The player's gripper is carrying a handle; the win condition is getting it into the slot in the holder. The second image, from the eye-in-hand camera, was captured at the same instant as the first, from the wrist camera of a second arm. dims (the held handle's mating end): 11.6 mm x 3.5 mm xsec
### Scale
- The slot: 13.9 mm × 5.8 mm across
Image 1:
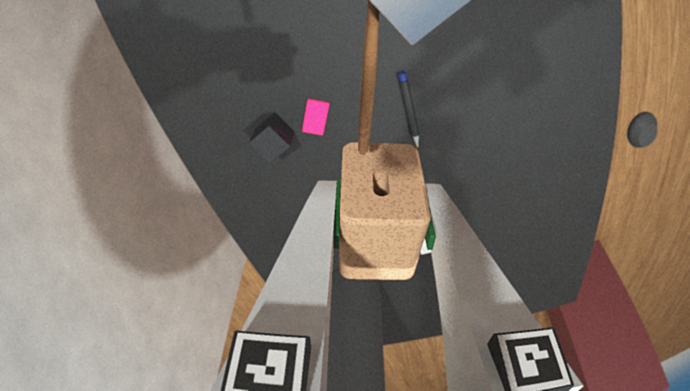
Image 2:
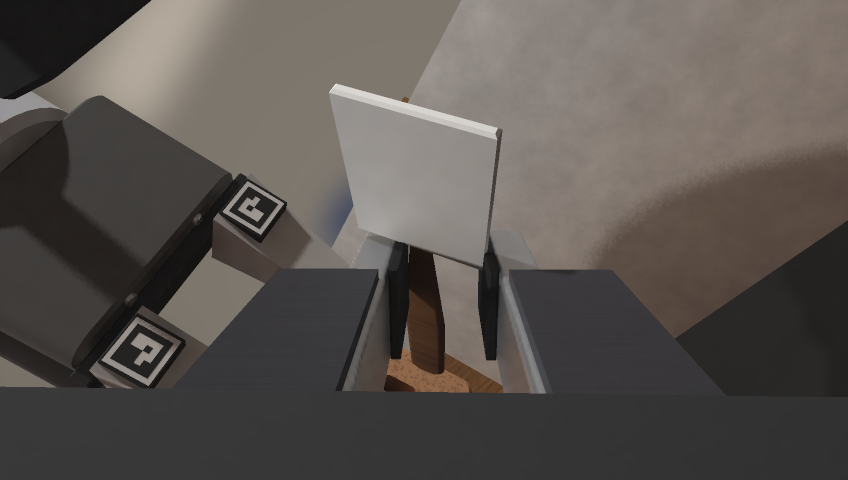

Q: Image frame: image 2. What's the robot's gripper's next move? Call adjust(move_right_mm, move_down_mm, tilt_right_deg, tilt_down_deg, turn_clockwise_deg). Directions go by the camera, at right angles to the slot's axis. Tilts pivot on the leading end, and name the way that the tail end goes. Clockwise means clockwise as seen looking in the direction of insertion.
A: adjust(-8.1, 4.2, 14, 6, 0)
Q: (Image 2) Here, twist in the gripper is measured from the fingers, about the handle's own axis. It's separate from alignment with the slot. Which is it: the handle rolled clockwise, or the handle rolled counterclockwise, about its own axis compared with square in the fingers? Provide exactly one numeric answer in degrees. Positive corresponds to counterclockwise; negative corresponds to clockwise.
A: -22
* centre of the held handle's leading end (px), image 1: (362, 146)
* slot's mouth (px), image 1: (380, 182)
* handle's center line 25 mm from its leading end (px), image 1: (366, 97)
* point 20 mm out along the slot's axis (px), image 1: (385, 139)
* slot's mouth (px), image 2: (398, 388)
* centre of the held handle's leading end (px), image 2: (428, 368)
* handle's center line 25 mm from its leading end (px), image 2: (426, 338)
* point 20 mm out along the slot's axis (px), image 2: (408, 374)
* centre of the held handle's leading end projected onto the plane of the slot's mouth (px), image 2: (420, 377)
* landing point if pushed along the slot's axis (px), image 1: (361, 171)
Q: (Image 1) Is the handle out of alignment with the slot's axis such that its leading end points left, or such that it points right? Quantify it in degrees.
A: 1 degree left
